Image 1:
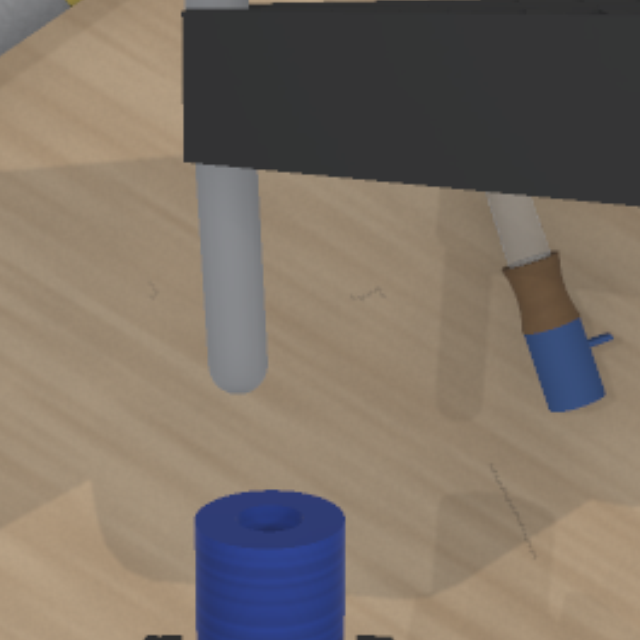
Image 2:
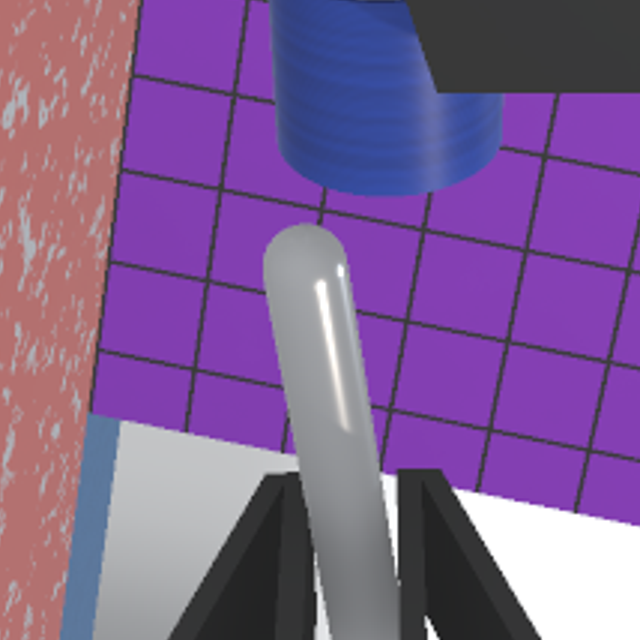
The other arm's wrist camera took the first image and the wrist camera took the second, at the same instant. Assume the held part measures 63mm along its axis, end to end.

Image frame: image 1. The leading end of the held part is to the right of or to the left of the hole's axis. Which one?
Left

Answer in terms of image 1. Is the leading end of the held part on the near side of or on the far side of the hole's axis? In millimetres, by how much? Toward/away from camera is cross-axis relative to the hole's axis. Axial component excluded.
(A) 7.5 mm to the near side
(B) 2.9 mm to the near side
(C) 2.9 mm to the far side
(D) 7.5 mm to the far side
D

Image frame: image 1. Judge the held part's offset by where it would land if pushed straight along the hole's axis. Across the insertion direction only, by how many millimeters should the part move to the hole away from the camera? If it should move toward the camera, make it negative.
-7.5 mm

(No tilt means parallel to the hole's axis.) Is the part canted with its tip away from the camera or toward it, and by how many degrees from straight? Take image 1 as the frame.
Tip away from the camera, 4.9°

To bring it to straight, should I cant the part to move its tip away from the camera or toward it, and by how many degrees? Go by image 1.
Tip toward the camera, 4.9°

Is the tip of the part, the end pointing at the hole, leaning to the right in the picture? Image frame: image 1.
Yes

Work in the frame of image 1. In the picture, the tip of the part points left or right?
right
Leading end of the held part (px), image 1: x=239, y=391
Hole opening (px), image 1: x=269, y=518
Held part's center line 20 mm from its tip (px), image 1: x=229, y=211
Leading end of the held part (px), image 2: x=299, y=233
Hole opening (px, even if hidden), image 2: x=389, y=131
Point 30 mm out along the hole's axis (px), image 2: x=399, y=466
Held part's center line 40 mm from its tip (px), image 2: x=364, y=614
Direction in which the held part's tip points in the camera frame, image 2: [-0.10, -0.88, -0.47]
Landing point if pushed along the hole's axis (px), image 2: x=291, y=102
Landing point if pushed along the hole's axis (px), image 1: x=240, y=491
